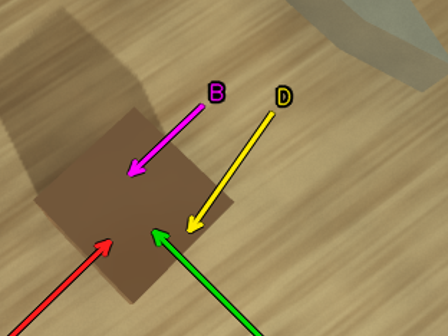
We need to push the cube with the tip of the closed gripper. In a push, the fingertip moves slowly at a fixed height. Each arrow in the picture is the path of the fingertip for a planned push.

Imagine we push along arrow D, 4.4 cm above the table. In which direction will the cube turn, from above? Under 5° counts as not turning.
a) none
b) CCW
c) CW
c
